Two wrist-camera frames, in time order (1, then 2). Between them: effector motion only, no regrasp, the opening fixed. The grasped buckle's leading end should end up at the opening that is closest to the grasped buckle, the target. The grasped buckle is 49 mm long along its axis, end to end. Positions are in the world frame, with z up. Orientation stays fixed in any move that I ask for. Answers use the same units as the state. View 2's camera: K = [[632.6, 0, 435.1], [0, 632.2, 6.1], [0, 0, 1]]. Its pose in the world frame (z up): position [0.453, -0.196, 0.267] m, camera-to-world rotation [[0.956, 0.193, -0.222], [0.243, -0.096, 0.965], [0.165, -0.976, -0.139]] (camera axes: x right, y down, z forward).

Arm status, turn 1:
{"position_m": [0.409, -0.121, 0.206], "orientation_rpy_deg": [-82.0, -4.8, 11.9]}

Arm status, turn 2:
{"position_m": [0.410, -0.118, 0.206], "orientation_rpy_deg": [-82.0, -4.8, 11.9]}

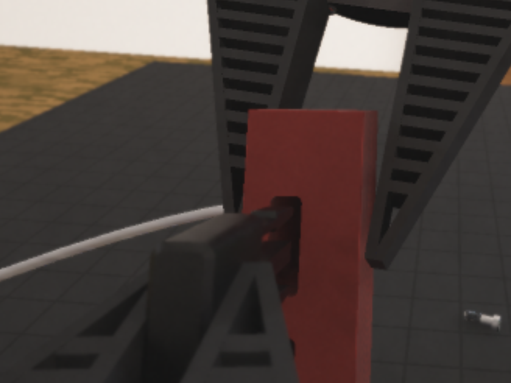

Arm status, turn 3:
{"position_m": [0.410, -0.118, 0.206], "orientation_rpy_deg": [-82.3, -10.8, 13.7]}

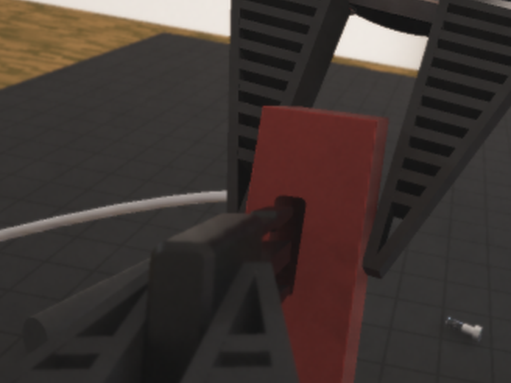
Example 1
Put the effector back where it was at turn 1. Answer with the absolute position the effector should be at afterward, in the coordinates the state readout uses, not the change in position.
[0.409, -0.121, 0.206]
